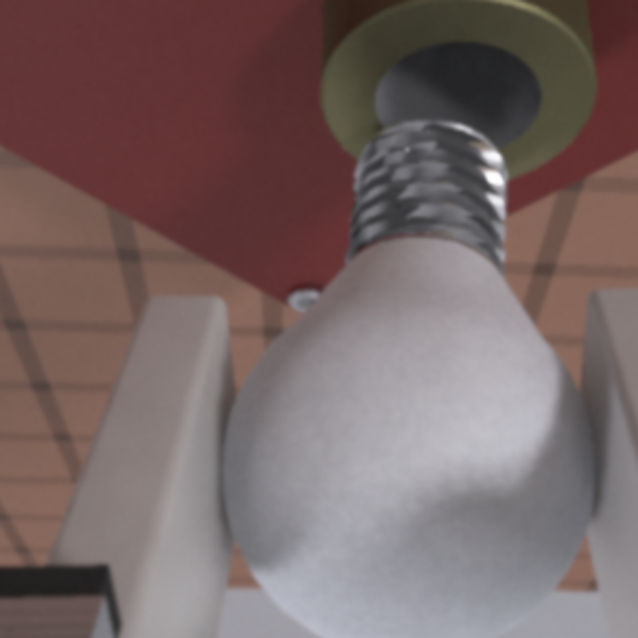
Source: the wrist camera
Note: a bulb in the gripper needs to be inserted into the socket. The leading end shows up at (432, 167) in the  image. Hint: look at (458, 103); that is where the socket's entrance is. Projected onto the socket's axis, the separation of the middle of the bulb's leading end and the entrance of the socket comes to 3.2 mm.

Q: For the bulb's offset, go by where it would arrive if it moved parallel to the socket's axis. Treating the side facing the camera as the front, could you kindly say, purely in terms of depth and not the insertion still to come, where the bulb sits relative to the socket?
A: Behind it

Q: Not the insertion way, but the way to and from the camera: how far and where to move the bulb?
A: 6.7 mm closer to the camera

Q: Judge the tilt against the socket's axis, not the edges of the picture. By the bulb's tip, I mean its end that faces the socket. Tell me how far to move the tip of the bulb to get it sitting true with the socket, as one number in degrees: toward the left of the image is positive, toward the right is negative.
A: 5°

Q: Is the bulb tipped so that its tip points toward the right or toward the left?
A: Its tip points toward the right.

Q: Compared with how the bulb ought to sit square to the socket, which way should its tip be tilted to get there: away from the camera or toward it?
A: Toward it

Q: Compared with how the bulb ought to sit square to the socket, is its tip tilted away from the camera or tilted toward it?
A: Away from the camera

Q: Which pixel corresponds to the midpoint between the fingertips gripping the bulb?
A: (408, 390)

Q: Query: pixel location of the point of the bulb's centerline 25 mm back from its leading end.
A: (418, 354)

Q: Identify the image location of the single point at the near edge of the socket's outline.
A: (456, 41)

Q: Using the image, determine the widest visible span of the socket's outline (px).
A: 166

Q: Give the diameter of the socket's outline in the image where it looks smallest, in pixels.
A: 116

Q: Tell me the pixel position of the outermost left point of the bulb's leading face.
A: (363, 166)

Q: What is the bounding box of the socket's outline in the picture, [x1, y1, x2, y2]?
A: [375, 41, 541, 157]

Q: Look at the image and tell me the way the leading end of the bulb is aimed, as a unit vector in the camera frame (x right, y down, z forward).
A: [0.06, -0.85, 0.53]

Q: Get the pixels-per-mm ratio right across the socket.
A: 9.3

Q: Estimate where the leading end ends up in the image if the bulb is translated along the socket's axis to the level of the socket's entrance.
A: (431, 145)
